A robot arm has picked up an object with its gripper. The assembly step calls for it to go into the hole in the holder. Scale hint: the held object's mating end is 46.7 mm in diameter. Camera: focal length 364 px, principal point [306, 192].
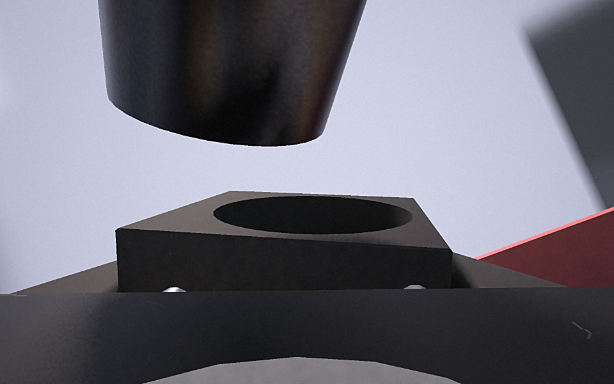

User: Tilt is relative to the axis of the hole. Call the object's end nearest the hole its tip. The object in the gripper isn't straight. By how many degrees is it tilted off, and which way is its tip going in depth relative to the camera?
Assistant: 21°, tip away from the camera
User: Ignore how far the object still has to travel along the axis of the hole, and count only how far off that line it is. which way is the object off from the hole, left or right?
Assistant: left
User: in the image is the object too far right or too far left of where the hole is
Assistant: too far left
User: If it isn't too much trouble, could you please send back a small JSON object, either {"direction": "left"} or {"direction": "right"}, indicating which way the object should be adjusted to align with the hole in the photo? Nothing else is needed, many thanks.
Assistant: {"direction": "right"}
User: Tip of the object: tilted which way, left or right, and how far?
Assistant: 10° to the left
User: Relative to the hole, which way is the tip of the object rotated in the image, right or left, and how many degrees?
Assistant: Left, 10 degrees
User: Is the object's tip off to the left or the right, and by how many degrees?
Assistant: The left, 10°
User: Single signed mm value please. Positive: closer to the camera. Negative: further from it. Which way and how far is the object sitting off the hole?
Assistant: 9.2
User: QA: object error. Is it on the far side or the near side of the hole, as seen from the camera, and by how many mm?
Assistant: Near side, 9.2 mm
